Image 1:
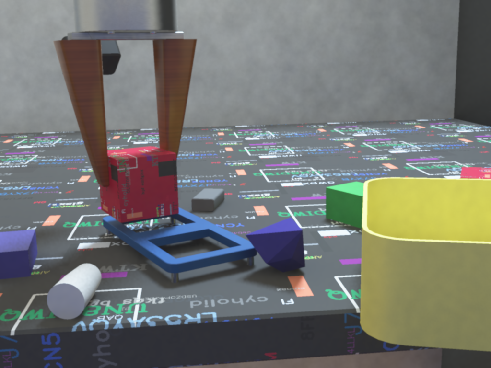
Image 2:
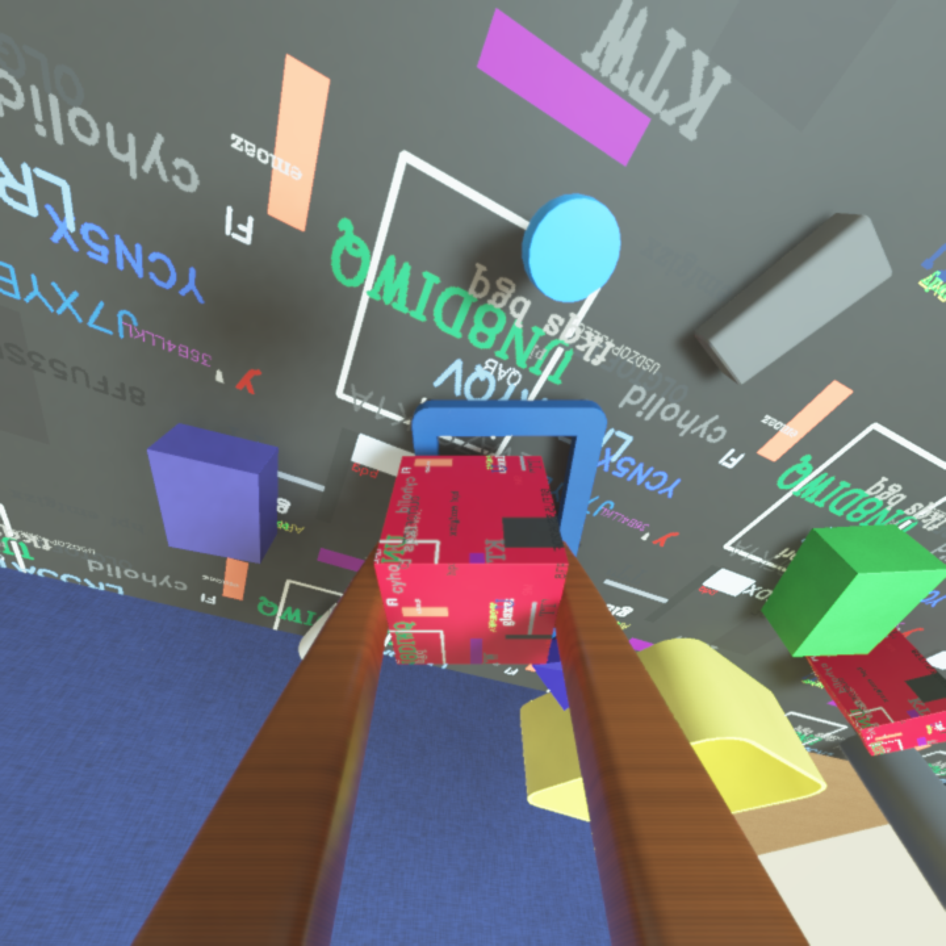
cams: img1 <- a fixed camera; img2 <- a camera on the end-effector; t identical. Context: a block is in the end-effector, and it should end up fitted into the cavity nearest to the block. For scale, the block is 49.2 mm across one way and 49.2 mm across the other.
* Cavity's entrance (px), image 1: [154, 220]
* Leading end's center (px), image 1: [139, 211]
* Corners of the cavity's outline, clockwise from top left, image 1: [114, 218], [170, 209], [195, 222], [136, 232]
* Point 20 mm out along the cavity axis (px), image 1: [153, 197]
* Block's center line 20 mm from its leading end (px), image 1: [138, 188]
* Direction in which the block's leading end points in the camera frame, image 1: [0.02, 0.98, 0.21]
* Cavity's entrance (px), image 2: [503, 491]
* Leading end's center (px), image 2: [471, 508]
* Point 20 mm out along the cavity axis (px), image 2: [507, 524]
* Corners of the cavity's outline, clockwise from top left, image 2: [436, 436], [577, 435], [558, 536], [443, 536]
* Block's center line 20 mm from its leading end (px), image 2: [471, 545]
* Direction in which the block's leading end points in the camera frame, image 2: [0.00, -0.61, 0.79]
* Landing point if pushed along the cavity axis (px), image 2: [471, 492]
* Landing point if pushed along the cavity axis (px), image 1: [140, 223]

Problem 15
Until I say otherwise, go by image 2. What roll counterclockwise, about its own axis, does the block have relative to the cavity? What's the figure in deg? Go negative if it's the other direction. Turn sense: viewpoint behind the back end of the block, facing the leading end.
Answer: -0.1

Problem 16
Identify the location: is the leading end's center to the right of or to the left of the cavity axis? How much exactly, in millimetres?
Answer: 13.1 mm left

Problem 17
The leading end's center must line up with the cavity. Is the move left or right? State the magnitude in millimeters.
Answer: 13.1 mm right

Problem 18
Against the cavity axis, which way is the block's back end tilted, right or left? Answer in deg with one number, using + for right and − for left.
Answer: 0.0

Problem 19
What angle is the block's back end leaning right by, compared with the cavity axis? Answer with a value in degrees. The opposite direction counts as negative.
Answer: 0.0
